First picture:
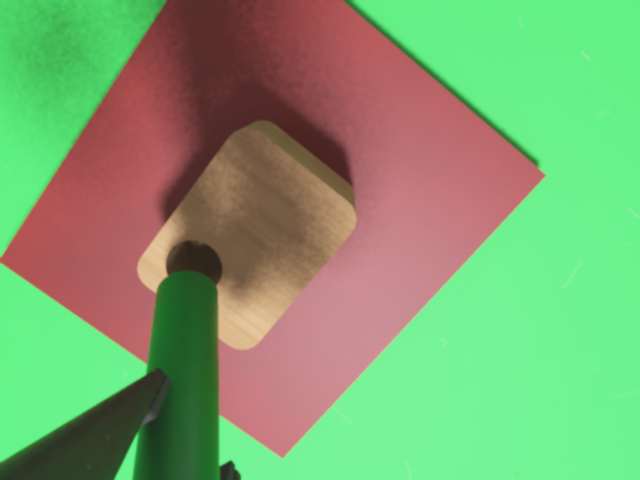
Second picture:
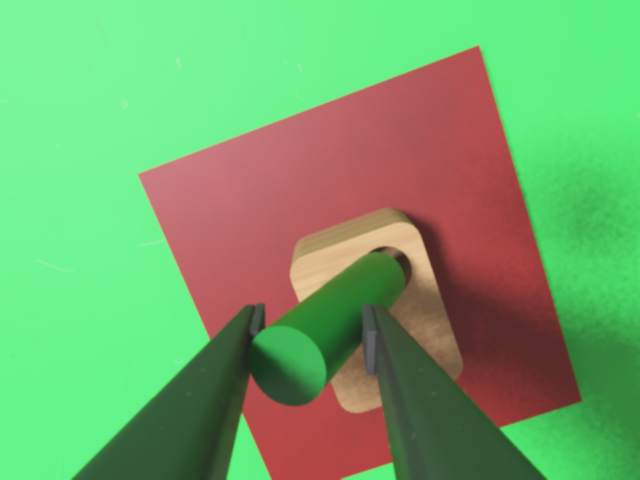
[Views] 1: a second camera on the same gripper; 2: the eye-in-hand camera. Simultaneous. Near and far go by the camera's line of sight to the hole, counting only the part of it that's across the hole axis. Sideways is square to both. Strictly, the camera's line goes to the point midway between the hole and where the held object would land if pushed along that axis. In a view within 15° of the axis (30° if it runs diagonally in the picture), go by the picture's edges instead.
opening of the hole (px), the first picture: (193, 267)
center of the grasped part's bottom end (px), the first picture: (187, 294)
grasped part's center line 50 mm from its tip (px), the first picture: (178, 444)
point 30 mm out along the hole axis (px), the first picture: (163, 306)
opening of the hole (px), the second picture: (385, 271)
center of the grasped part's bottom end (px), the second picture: (377, 279)
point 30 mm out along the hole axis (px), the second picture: (397, 301)
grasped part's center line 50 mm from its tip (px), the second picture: (316, 337)
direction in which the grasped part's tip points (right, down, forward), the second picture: [0.37, -0.20, 0.90]
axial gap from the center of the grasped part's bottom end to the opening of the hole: 12 mm
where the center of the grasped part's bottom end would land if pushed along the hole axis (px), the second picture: (373, 268)
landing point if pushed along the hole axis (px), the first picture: (198, 279)
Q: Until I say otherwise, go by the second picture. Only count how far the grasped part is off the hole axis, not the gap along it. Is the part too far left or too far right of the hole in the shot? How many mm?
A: Left, 3 mm
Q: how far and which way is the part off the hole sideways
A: 3 mm left
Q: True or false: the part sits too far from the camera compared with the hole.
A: False
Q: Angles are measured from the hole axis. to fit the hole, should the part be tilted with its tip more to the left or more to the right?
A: left
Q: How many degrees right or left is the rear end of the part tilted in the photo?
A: 20° left.
